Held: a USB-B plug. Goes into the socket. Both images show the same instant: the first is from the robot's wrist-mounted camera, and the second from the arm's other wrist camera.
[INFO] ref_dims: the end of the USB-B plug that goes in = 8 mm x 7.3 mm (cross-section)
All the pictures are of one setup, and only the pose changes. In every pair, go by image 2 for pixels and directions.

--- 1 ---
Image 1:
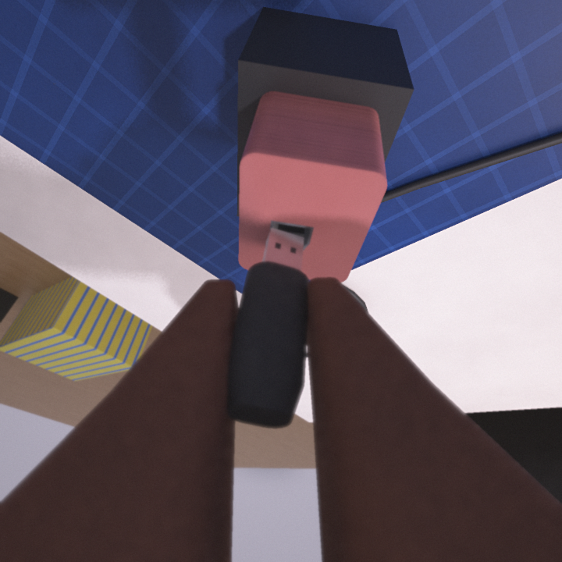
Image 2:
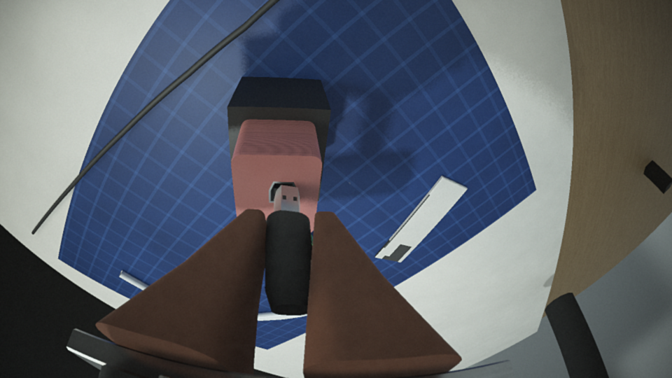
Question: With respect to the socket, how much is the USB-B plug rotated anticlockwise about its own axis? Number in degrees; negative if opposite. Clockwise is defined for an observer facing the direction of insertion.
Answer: -9.8

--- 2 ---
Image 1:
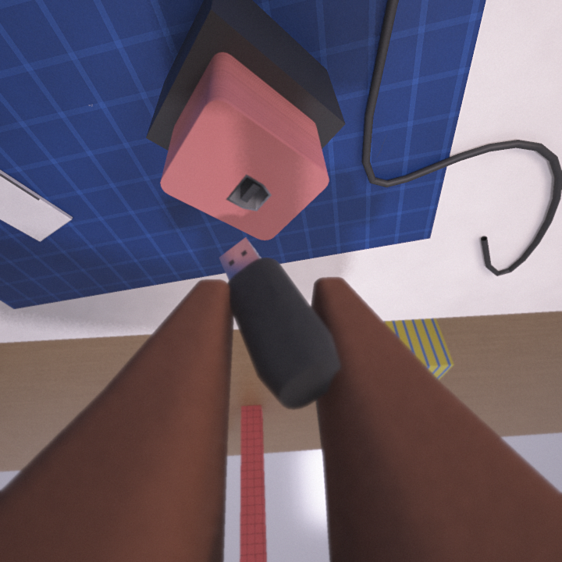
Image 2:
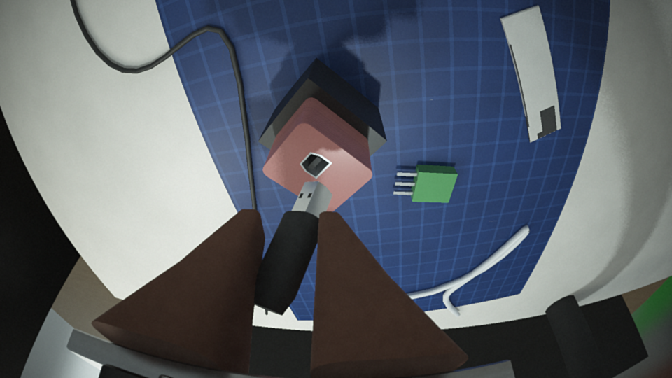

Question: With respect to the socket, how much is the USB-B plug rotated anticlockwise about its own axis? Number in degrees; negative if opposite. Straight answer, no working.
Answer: -23.9

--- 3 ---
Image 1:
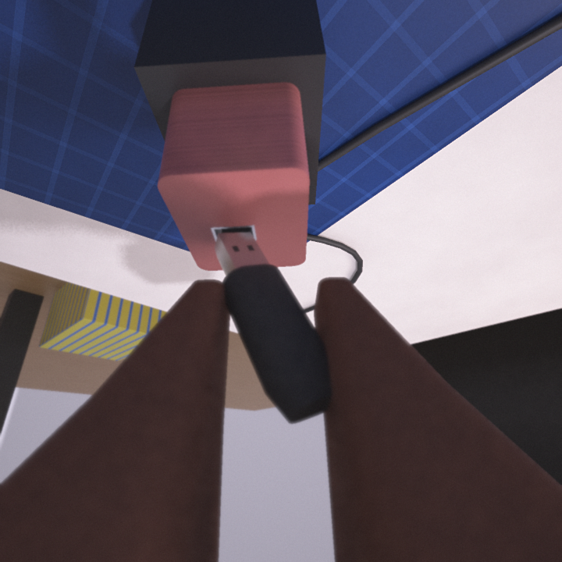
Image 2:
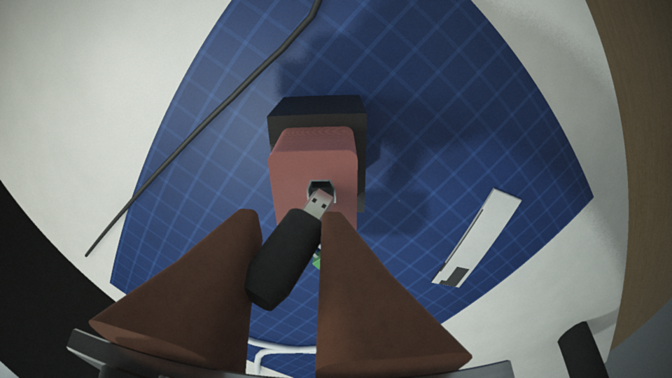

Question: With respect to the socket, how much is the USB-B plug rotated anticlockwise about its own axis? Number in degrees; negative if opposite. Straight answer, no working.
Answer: -24.3

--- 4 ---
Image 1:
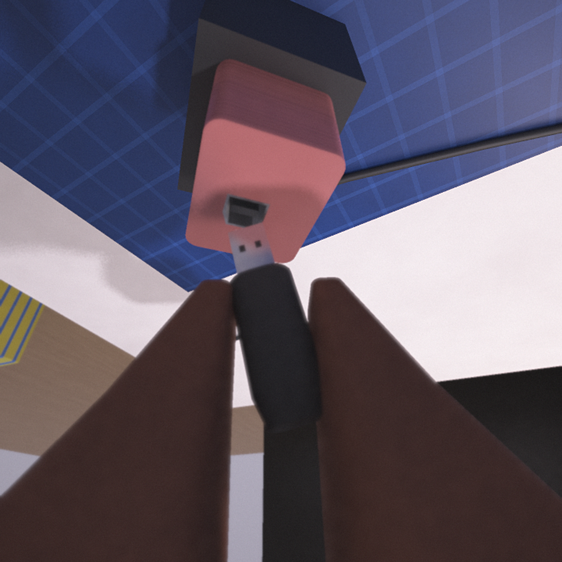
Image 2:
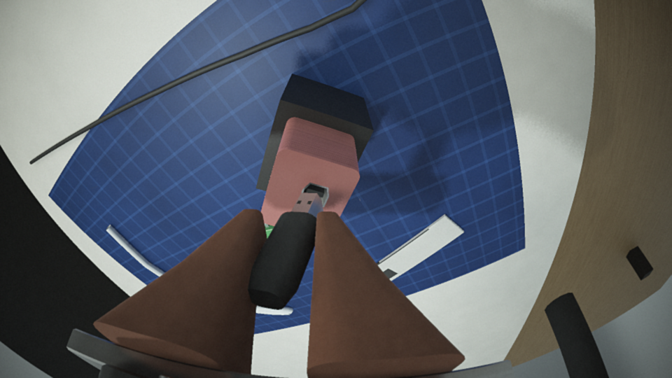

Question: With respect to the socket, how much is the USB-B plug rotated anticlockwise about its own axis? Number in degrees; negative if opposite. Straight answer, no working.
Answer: +27.7
